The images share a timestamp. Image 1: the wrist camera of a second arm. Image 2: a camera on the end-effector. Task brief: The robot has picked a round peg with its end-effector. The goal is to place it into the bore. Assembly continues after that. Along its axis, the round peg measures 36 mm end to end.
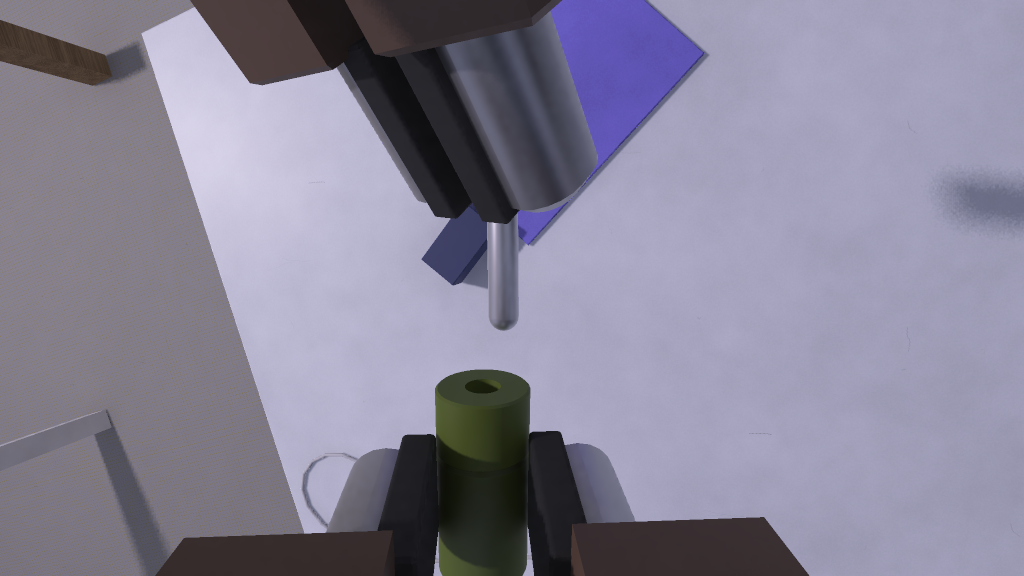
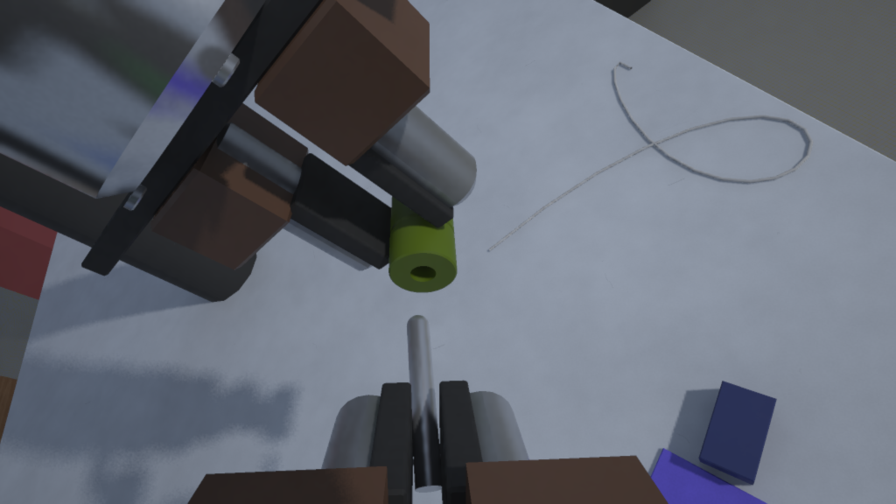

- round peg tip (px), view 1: (503, 330)
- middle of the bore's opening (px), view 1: (482, 386)
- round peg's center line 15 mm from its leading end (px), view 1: (502, 241)
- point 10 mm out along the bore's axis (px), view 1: (482, 329)
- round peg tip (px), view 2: (417, 316)
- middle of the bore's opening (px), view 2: (423, 273)
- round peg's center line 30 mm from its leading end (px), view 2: (426, 454)
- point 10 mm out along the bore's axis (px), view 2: (423, 309)
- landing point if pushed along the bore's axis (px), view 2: (417, 283)
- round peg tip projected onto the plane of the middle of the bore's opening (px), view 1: (503, 382)

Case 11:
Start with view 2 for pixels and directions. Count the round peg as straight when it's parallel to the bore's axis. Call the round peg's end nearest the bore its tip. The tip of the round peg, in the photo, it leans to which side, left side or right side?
left

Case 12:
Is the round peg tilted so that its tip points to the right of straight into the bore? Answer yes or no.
no

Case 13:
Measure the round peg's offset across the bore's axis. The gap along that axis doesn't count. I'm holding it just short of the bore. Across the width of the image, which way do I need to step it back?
To the right.

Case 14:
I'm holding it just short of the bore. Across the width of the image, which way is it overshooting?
To the left.

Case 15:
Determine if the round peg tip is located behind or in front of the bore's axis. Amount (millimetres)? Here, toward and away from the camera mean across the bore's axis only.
behind, 3.6 mm

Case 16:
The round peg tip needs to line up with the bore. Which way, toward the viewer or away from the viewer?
toward

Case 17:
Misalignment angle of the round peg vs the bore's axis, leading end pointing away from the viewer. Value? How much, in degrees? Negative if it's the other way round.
-2

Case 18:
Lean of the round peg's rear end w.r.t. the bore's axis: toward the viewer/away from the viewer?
away
